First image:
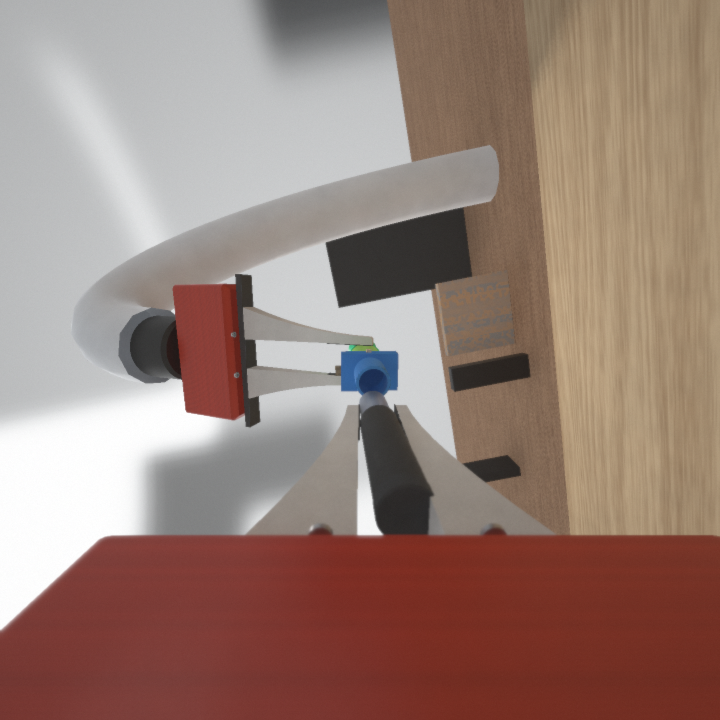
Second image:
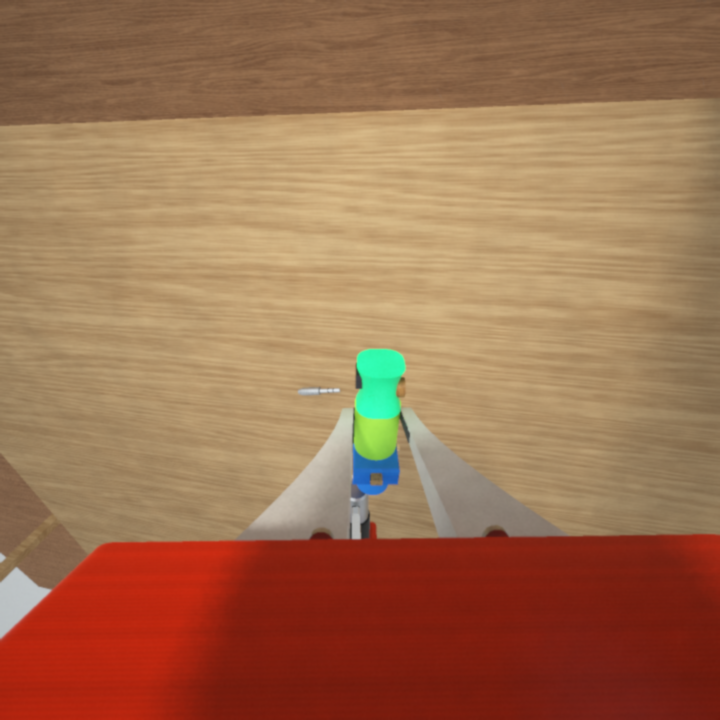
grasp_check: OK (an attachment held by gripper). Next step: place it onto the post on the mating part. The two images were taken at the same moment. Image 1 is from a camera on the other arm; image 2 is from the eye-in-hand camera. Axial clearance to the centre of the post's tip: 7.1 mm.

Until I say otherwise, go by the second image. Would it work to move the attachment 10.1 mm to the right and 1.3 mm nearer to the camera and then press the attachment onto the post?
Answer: Not yet. That move goes the wrong way. Move the attachment 10.1 mm to the left and 1.3 mm nearer to the camera. Then guide it straight on.
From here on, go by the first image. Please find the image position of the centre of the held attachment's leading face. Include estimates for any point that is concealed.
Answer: (373, 382)
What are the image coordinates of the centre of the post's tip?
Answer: (372, 403)
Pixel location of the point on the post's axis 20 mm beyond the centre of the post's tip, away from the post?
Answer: (369, 393)
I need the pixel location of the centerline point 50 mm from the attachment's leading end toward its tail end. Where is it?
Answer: (366, 363)
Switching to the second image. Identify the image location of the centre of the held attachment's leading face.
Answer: (372, 480)
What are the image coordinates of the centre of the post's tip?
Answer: (356, 489)
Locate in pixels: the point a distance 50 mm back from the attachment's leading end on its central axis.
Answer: (376, 424)
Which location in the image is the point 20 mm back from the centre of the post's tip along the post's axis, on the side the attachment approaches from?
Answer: (355, 469)
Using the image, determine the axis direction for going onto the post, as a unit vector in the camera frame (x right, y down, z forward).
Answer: [0.01, 0.82, 0.57]
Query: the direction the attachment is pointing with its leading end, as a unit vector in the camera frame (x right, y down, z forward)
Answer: [-0.02, 0.82, 0.57]
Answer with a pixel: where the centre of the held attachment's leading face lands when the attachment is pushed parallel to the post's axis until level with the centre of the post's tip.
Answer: (372, 487)
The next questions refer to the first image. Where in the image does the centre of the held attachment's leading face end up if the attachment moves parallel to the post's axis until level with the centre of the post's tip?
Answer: (374, 386)
